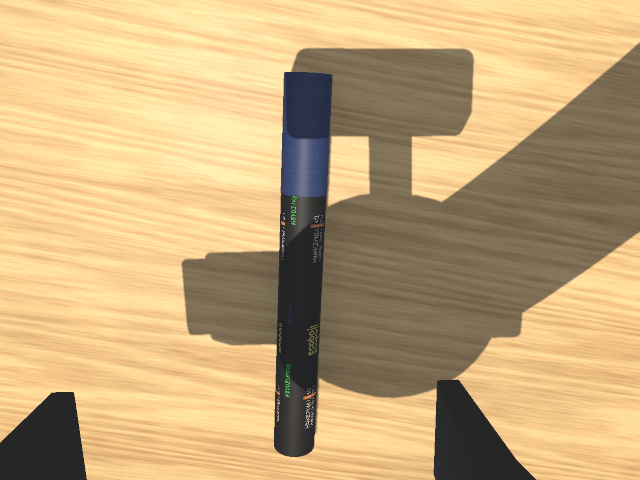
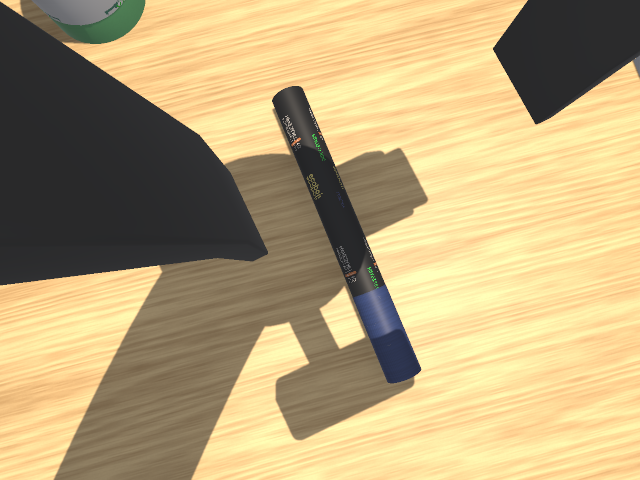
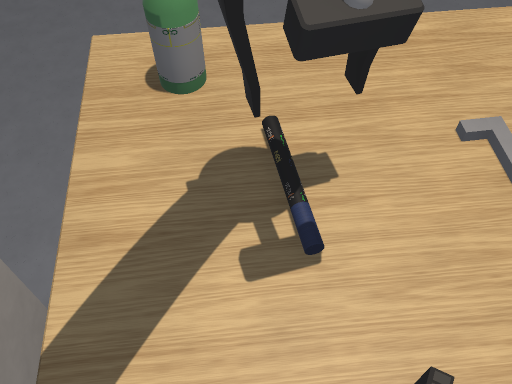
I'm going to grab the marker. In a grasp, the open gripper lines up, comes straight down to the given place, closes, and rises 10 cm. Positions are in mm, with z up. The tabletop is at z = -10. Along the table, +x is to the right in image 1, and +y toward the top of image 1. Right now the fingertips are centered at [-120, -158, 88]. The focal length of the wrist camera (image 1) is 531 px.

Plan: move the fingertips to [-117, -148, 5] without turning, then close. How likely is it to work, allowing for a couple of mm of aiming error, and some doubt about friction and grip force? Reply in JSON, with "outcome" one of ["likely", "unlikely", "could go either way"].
{"outcome": "unlikely"}

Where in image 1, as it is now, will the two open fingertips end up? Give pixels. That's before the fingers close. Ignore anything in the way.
[187, 269] and [391, 264]

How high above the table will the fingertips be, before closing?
15 mm
